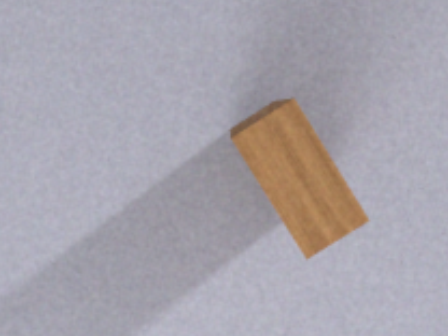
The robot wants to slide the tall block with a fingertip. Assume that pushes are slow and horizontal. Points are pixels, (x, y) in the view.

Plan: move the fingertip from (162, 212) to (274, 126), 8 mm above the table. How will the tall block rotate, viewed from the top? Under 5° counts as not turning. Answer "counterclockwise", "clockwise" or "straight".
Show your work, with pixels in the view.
In the view, it goes mostly right.
The center of mass is at (287, 167). Projected to the push's height, it's at (279, 159).
The push's line passes above the center of mass.
Pushing right, above the center of mass, turns it clockwise.
Answer: clockwise
